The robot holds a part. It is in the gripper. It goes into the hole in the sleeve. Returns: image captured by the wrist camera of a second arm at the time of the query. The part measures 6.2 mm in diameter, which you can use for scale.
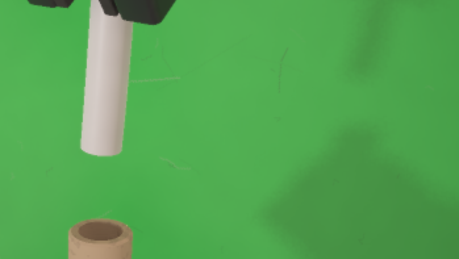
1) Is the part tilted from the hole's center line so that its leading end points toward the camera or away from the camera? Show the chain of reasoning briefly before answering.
If it were straight, the part would be seen about 72° from end-on
It's seen about 69° from end-on
Its back end leans 72 - 69 = 3° toward the camera, so its leading end points away from the camera
So: away
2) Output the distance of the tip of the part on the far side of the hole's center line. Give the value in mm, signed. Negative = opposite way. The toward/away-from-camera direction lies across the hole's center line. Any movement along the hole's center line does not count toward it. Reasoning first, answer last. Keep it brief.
Leading end at [101, 148], hole at [100, 230]
Gap along the axis ≈ 11.9 mm
Pushed straight in, it lands at [100, 220]
Its miss has a component of 10.1 px away from the camera
Scale that way ≈ 2.75 px/mm
Offset = 10.1 / 2.75 = 3.7 mm
So: 3.7
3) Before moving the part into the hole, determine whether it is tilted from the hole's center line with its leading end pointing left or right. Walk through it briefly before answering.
Leading end at [101, 148]
10 mm back along its center line: [106, 83]
If it were straight, that would be at [101, 82]
The difference has a component of 5.5 px right
At about 6.85 px/mm, that's 5.5 / 6.85 = 0.8 mm
Its back end leans asin(0.8 / 10) = 5° that way, so its leading end points left
So: left
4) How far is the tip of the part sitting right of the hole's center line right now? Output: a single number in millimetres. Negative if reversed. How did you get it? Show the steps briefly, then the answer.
Leading end at [101, 148], hole at [100, 230]
Gap along the axis ≈ 11.9 mm
Pushed straight in, it lands at [100, 220]
Its miss has a component of 0.7 px left
Scale that way ≈ 6.51 px/mm
Offset = 0.7 / 6.51 = 0.1 mm
So: -0.1
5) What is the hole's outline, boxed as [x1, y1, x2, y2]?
[78, 221, 122, 240]
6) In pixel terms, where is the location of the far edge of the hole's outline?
[100, 221]
